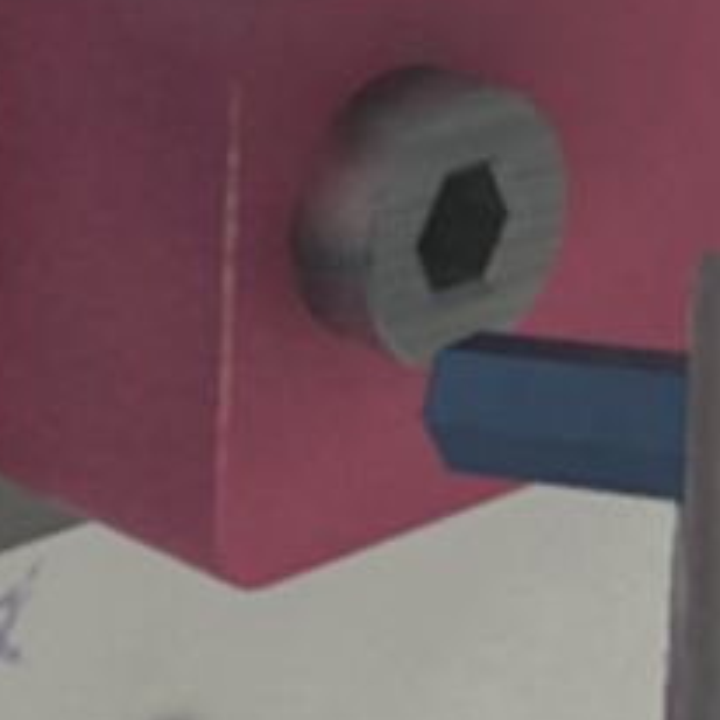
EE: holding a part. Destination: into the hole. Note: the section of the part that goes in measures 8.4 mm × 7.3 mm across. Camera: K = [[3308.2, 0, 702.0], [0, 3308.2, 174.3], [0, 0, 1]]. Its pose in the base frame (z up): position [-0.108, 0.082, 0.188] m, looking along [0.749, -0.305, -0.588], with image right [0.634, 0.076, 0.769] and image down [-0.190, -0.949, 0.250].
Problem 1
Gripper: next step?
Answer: Swing the part's tail end 12° down in the image and 6° towards the camera, pivoting on its tip. Move the part 0.97 cm up in the image and 1.12 cm away from the camera. Then slide it straight in.
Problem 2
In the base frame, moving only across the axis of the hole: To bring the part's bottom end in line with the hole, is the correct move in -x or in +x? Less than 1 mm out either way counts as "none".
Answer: +x
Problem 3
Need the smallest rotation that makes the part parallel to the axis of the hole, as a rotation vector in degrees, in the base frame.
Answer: [9, -10, 0]
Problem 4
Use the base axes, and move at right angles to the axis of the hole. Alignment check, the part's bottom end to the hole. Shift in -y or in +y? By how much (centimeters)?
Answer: +y, 0.36 cm
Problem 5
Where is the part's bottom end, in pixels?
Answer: (455, 399)
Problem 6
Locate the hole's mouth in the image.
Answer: (473, 232)
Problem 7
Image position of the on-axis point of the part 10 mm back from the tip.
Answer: (606, 417)
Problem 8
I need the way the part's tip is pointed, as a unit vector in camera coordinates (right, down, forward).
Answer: [-0.87, -0.07, 0.48]
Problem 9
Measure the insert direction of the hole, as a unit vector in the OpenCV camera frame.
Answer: [-0.77, -0.25, 0.59]
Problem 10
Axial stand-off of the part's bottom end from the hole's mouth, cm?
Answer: 1.25 cm
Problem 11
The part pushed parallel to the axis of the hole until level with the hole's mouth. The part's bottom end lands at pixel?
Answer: (302, 338)
